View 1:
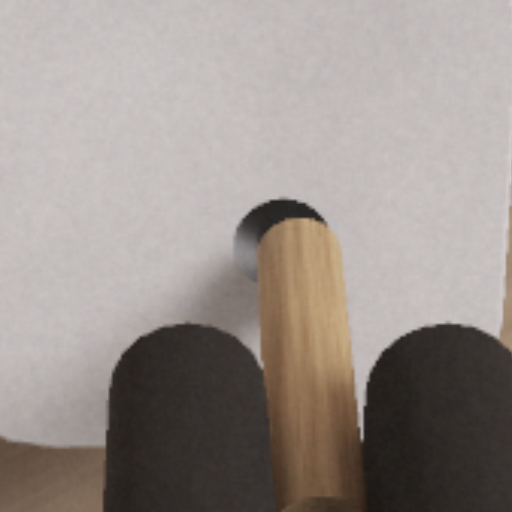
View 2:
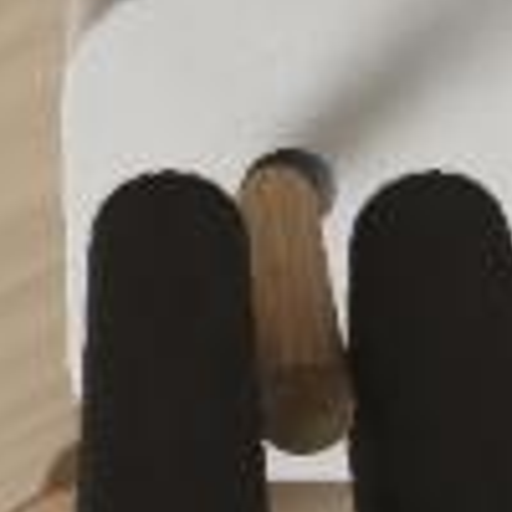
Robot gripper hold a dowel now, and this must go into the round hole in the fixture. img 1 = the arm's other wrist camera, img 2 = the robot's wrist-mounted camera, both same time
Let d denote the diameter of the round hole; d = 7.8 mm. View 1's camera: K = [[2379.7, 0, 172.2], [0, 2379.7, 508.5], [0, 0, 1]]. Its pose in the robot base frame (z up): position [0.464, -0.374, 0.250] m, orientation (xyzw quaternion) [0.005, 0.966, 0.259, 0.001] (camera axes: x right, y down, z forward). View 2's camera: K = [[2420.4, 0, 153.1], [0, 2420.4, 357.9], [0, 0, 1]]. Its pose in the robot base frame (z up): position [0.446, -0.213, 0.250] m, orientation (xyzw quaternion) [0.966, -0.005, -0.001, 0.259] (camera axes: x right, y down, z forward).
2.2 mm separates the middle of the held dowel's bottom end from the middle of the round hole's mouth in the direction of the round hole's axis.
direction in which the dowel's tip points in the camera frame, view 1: [0.01, -0.58, 0.81]
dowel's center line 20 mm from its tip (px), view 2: (288, 305)
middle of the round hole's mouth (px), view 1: (282, 244)
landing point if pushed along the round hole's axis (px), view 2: (273, 193)
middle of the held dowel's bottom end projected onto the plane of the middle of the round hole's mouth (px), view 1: (297, 244)
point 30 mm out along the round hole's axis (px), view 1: (299, 422)
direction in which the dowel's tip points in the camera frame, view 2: [-0.01, -0.41, 0.91]
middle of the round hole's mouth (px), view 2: (288, 192)
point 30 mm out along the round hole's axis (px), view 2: (309, 385)
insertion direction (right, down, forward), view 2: [0.00, -0.50, 0.87]
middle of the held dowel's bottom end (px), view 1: (299, 255)
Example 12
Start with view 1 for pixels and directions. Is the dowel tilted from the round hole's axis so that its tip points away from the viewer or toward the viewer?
toward
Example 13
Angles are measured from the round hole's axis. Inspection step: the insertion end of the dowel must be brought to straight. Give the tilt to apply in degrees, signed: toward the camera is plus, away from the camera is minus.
-6°
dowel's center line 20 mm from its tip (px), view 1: (309, 395)
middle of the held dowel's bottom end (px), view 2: (274, 205)
